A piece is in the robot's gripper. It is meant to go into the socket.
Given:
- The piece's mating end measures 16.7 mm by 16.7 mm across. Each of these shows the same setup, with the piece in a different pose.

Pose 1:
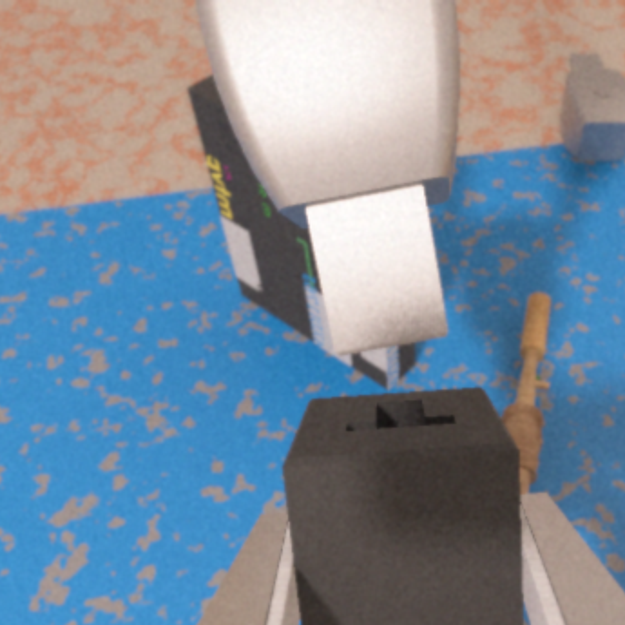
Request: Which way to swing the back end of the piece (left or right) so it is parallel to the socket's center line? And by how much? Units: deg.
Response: right, 7°
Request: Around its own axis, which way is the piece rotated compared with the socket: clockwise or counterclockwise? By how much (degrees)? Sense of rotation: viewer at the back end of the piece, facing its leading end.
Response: clockwise, 4°
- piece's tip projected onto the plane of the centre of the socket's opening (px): [401, 420]
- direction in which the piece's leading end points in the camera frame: [0.18, 0.98, 0.13]
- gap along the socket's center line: 12 mm

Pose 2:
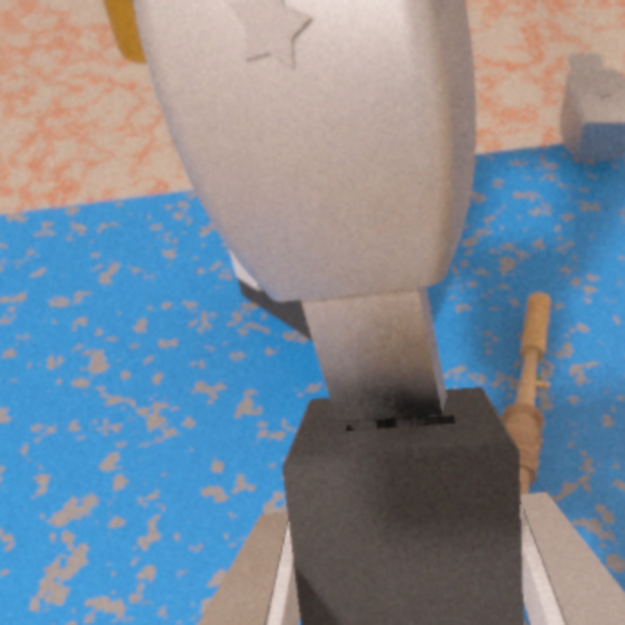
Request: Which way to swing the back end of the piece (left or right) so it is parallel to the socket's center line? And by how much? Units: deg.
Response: right, 8°
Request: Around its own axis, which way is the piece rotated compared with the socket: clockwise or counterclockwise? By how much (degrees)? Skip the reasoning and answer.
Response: clockwise, 15°
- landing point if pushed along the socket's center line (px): [402, 418]
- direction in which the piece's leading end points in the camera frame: [0.18, 0.83, 0.54]
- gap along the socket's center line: 5 mm

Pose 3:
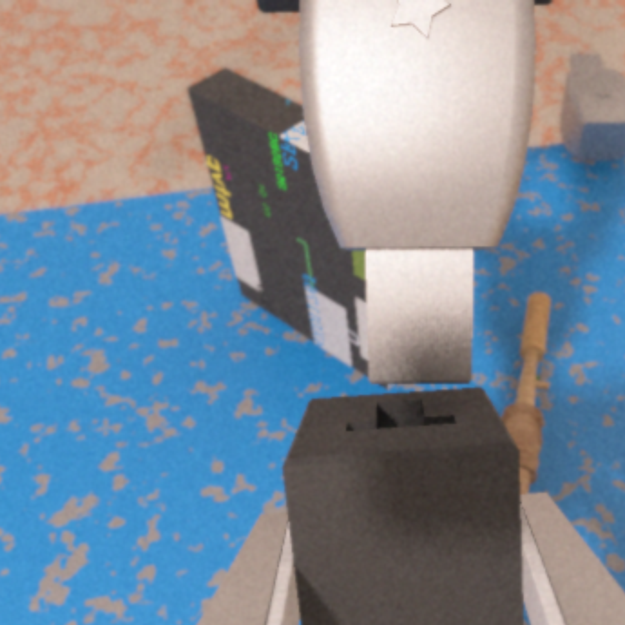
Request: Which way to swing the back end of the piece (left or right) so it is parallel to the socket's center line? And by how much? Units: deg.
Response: left, 3°
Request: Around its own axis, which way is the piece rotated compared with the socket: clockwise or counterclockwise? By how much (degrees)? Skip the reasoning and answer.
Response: clockwise, 2°
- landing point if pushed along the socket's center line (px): [422, 402]
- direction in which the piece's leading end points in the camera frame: [0.01, 0.98, 0.21]
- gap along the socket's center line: 4 mm

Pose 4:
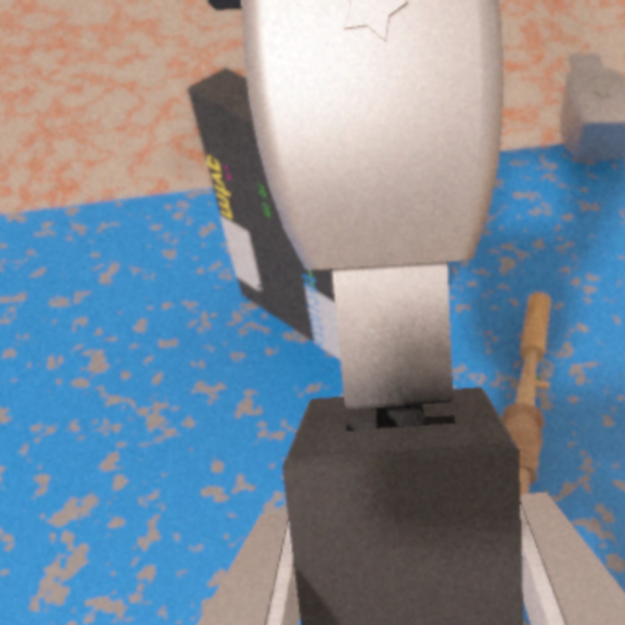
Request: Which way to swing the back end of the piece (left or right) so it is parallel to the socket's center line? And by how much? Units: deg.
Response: 0°
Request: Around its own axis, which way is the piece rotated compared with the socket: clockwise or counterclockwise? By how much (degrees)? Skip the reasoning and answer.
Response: 0°
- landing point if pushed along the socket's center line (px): [400, 413]
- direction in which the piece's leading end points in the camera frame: [0.06, 0.96, 0.28]
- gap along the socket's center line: 3 mm

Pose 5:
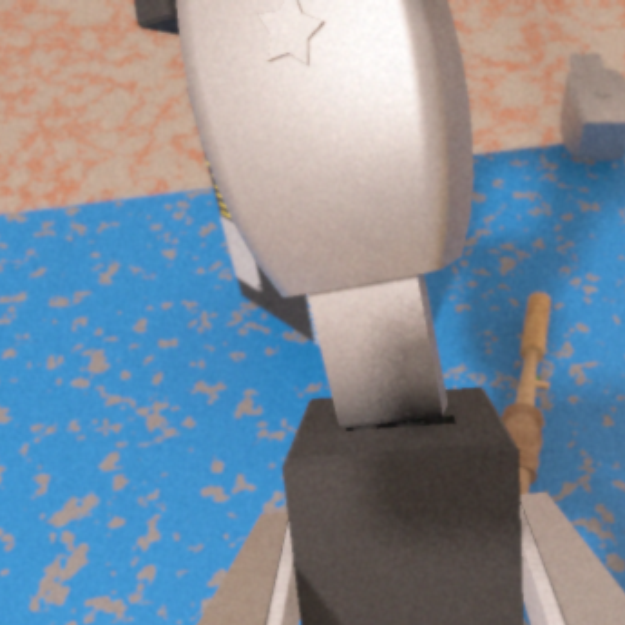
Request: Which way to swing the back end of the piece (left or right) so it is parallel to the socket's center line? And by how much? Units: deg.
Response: right, 7°
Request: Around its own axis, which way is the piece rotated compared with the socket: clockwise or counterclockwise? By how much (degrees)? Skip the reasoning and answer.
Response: clockwise, 15°
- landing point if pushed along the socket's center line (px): [403, 415]
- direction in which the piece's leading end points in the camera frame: [0.19, 0.94, 0.29]
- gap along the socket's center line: 1 mm

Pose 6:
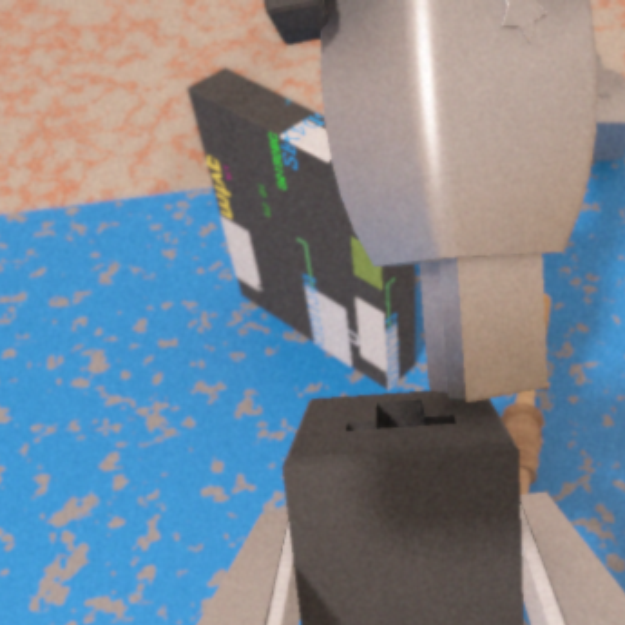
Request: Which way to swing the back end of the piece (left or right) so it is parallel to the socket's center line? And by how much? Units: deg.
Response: right, 1°
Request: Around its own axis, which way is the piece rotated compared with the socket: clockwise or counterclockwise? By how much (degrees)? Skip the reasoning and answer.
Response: counterclockwise, 32°
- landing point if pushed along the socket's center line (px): [476, 406]
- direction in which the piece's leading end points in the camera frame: [0.07, 0.98, 0.20]
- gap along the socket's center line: 3 mm

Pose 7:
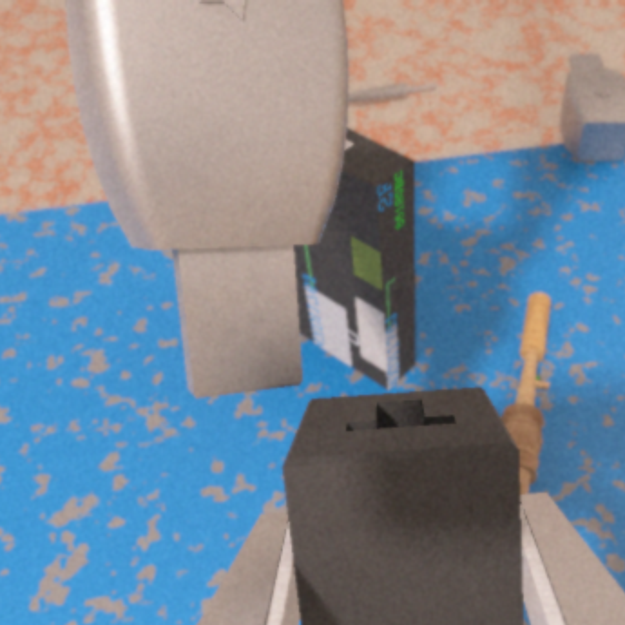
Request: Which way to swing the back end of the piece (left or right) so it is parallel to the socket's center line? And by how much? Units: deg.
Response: left, 2°
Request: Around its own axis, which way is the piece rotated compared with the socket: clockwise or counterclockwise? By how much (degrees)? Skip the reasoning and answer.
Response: counterclockwise, 25°
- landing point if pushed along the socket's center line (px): [242, 424]
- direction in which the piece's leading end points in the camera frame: [0.02, 0.96, 0.28]
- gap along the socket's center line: 7 mm

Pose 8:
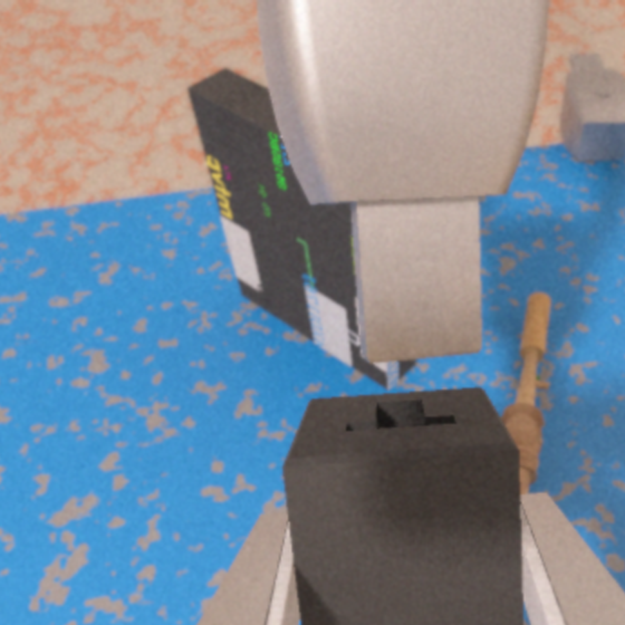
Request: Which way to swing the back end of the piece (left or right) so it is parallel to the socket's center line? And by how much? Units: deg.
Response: left, 1°
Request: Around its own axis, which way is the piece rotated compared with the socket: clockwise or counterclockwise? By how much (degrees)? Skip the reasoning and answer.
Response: counterclockwise, 12°
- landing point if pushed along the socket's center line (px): [416, 425]
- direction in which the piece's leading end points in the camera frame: [0.04, 0.96, 0.29]
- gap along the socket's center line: 12 mm
